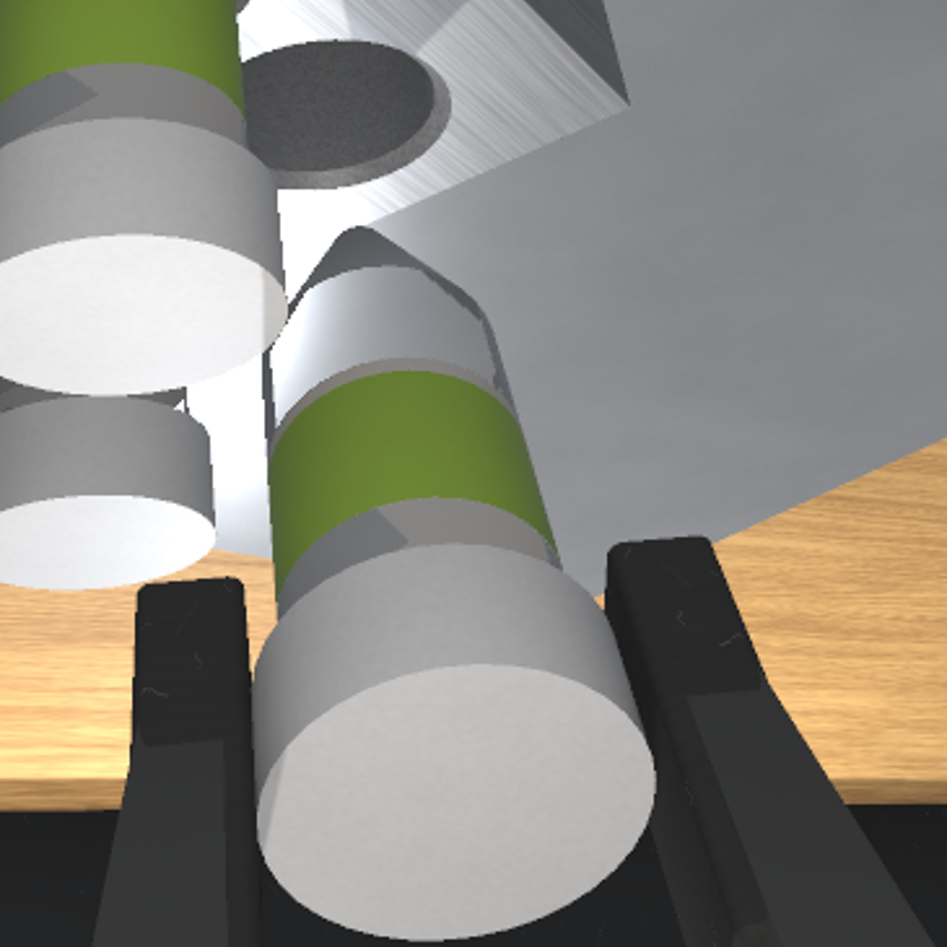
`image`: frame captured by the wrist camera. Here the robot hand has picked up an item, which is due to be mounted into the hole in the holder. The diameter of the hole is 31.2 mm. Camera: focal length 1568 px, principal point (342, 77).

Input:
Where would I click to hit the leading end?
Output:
(358, 248)
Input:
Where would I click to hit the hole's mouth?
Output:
(322, 120)
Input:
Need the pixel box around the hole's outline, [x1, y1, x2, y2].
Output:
[207, 49, 436, 183]
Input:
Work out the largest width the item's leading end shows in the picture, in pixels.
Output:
53 px
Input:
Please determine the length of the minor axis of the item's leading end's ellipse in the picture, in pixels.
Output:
44 px
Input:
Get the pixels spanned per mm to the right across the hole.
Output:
7.4
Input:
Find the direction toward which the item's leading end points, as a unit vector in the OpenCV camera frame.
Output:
[-0.09, -0.45, 0.89]
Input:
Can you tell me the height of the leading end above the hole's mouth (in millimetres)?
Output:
19.1 mm
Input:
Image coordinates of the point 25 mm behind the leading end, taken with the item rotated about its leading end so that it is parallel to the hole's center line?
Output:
(381, 429)
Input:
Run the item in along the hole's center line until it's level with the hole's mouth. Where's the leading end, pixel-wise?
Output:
(343, 127)
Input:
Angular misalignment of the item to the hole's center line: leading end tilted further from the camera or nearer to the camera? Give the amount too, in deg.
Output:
further, 26°
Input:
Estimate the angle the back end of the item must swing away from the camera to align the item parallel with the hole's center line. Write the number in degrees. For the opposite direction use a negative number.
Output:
26
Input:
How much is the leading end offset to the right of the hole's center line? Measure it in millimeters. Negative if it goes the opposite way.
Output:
2.7
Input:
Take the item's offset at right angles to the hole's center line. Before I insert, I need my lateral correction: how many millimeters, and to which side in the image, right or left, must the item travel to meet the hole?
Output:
2.7 mm, left
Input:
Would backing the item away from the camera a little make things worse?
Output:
Yes
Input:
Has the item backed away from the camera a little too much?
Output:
Yes
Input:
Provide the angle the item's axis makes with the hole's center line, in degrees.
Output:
26°
